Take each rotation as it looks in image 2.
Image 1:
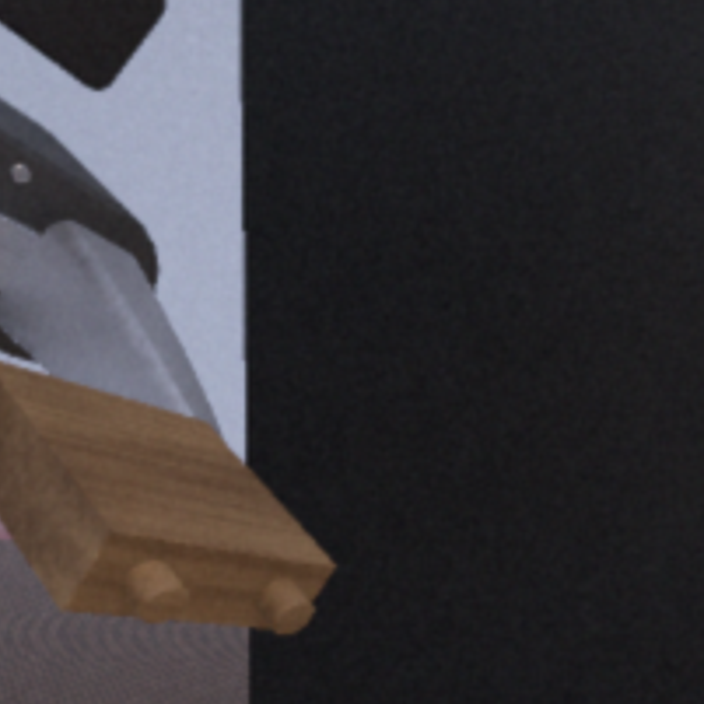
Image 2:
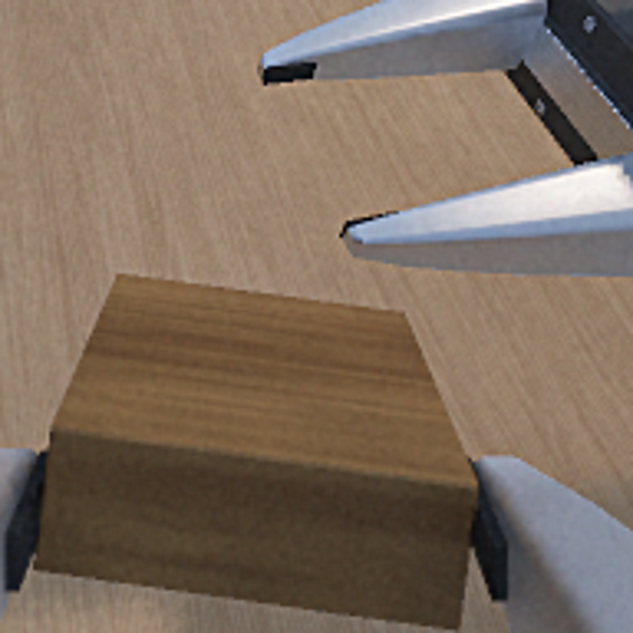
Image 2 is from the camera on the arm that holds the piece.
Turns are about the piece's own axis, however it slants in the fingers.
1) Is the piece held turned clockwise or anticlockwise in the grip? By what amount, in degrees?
Clockwise, 7.0 degrees
